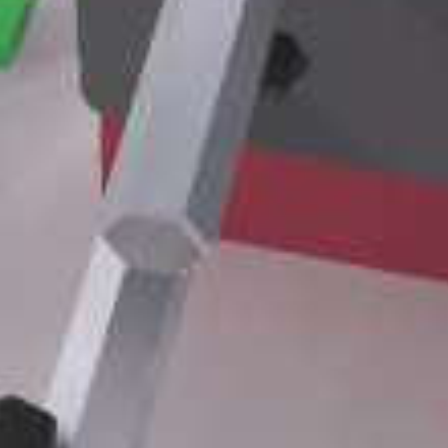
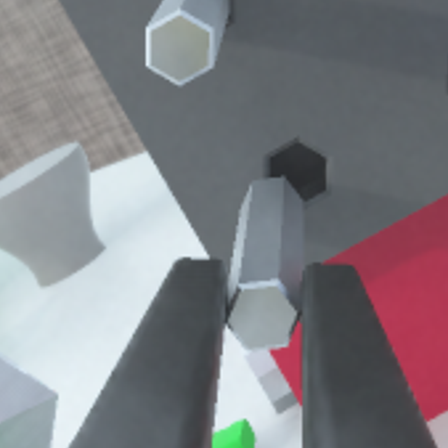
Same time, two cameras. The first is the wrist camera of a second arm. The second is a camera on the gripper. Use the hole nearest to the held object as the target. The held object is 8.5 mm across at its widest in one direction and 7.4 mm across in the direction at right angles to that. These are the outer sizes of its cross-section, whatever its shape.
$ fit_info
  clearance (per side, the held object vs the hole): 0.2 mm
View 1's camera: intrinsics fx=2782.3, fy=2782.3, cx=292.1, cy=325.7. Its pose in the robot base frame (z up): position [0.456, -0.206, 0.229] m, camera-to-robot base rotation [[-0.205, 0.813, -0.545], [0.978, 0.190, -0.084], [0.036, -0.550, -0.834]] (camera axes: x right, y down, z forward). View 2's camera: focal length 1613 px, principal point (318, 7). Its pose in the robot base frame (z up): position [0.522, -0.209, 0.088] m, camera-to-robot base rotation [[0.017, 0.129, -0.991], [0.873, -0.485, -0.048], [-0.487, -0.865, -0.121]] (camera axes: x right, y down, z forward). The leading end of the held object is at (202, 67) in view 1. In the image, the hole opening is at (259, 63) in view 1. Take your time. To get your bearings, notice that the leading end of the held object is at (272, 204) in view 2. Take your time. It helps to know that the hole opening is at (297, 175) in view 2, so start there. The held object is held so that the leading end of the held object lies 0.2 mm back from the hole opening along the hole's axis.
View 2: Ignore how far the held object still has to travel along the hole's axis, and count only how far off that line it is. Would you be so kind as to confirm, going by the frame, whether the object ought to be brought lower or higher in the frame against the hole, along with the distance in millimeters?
Higher, 3.9 mm

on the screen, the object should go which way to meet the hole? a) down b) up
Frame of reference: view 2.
b

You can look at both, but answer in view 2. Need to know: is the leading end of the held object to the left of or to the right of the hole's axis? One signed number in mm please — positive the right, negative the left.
-3.5

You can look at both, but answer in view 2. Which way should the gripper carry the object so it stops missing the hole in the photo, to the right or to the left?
It should carry it to the right.

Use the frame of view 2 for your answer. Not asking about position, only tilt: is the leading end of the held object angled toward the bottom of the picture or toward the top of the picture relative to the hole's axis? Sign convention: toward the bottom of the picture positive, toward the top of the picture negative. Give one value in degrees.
0

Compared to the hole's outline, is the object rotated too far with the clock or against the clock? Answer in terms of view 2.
with

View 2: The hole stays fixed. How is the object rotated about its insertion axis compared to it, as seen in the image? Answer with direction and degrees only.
clockwise 22 degrees
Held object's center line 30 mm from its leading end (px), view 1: (117, 350)
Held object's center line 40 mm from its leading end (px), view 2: (264, 291)
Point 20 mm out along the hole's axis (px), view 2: (298, 213)
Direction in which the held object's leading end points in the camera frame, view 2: [-0.01, -0.12, 0.99]
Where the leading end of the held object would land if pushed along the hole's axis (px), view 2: (272, 203)
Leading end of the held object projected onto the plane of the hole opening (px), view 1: (203, 65)

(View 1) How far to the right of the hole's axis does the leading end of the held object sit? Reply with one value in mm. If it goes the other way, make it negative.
-4.6

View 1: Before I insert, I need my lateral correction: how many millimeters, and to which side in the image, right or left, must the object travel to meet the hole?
4.6 mm, right

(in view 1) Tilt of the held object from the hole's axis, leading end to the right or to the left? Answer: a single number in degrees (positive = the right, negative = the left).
0
